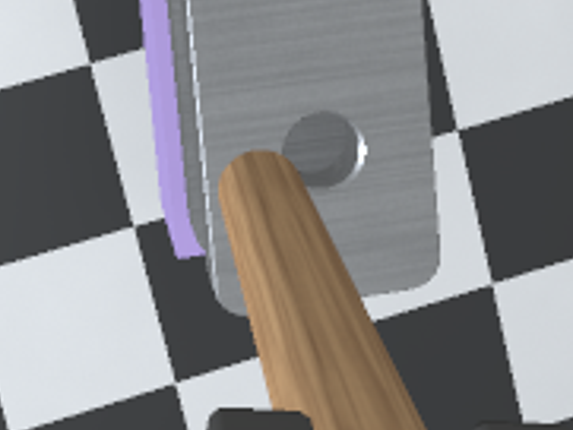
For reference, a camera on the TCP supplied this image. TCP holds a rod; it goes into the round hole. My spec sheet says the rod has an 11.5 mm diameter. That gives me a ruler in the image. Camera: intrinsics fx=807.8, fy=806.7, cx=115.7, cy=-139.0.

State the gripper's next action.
Swing the rod's back end 5° to the right, pivoting on its tip. Shift the rod 16.2 mm to the right and 4.5 mm toward the bottom of the picture. Then guide it straight in.
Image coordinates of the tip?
(260, 191)
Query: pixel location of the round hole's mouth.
(323, 152)
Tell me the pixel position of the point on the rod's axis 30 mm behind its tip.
(313, 334)
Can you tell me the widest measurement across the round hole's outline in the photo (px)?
78 px
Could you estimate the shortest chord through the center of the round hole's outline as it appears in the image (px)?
73 px
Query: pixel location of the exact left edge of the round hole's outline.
(285, 154)
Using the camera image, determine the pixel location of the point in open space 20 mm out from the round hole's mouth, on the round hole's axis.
(373, 215)
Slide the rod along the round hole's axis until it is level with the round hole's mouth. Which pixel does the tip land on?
(225, 129)
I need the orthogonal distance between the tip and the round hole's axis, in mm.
16.9 mm
